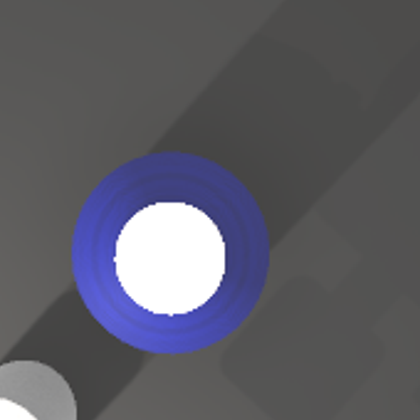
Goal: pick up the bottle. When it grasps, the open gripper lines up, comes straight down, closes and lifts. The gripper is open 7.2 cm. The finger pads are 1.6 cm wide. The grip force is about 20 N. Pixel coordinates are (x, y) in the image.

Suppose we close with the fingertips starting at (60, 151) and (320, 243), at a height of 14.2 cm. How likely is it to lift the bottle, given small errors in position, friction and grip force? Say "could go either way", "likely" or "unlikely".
could go either way
